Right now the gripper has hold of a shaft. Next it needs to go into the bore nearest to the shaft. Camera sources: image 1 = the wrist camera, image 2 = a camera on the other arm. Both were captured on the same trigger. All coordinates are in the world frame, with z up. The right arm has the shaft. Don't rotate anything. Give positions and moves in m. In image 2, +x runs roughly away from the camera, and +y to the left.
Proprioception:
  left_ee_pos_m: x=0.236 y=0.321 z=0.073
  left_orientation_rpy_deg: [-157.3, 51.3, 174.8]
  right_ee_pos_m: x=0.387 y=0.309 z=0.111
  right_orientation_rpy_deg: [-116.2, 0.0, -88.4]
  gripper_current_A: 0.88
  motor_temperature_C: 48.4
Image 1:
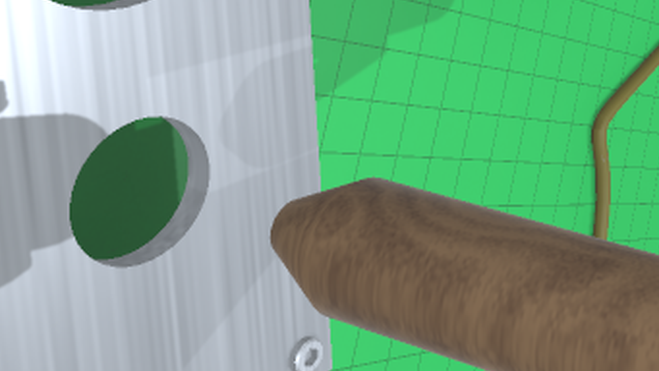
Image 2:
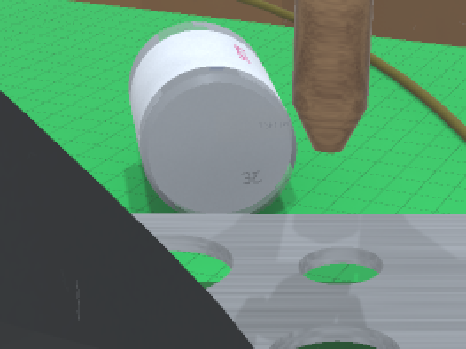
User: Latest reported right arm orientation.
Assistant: [-116.2, 0.0, -88.4]

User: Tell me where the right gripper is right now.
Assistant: x=0.387 y=0.309 z=0.111

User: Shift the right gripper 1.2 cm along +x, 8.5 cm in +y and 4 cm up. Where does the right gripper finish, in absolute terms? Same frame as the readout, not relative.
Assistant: x=0.399 y=0.394 z=0.151

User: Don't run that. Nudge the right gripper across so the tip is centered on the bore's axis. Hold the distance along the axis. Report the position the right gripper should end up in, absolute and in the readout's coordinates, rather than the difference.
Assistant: x=0.388 y=0.307 z=0.111
